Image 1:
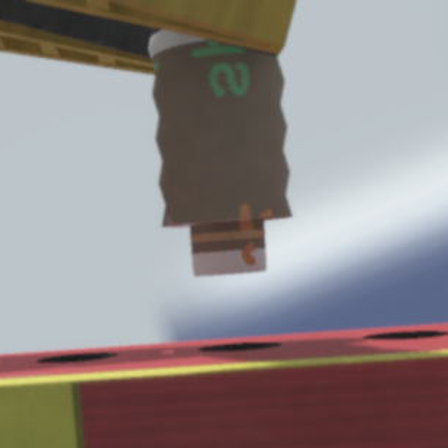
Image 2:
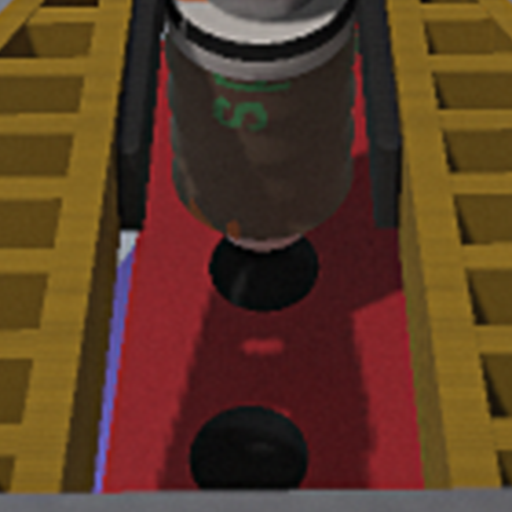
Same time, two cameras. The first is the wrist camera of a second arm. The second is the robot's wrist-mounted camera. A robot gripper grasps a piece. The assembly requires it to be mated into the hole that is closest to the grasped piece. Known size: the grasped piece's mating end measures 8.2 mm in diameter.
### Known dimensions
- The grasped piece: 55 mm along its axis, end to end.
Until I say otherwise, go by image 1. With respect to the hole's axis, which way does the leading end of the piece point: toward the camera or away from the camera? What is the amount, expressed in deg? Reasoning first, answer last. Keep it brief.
If it were straight, the piece would be seen about 89° from end-on
It's seen about 89° from end-on
Its rear end leans 89 - 89 = 0°
=> 0 degrees
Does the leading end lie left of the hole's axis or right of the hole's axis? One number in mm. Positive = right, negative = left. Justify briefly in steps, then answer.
Leading end at (230, 273), hole at (239, 346)
Gap along the axis ≈ 8.1 mm
Pushed straight in, it lands at (235, 347)
Its miss has a component of 4.6 px left
Scale that way ≈ 9.09 px/mm
Offset = 4.6 / 9.09 = 0.5 mm
=> -0.5
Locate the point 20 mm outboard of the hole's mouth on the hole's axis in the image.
(227, 164)
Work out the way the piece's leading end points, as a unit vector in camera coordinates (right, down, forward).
[0.08, 0.99, 0.09]
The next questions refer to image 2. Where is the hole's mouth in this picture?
(264, 266)
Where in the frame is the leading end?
(263, 211)
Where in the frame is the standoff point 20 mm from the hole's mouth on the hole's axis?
(261, 110)
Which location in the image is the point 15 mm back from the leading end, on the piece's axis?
(261, 88)
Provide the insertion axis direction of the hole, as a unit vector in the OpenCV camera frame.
[0.00, 0.71, 0.71]
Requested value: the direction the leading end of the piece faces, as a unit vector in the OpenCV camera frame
[0.00, 0.71, 0.71]
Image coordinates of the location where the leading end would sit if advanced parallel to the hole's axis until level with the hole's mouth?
(264, 271)
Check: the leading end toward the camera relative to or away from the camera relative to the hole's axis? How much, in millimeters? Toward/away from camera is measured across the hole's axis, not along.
0.5 mm toward
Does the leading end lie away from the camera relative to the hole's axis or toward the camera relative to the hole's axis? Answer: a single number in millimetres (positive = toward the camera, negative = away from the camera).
0.5
